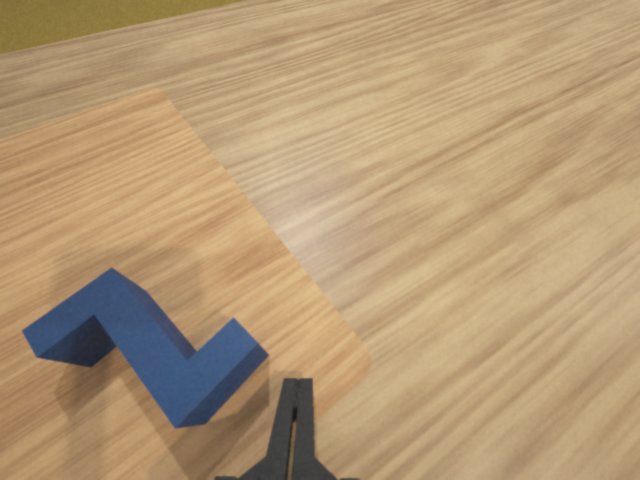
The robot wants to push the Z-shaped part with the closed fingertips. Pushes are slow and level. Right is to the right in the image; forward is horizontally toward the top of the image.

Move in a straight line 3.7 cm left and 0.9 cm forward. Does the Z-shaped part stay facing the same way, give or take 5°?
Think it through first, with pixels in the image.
The push goes from (298, 385) to (226, 364).
In the image, it goes mostly left.
The center of mass is at (157, 344). Projected to the push's height, it's at (166, 347).
The push's line passes through the center of mass.
Pushing left, through the center of mass, slides it with almost no turn.
Answer: Yes
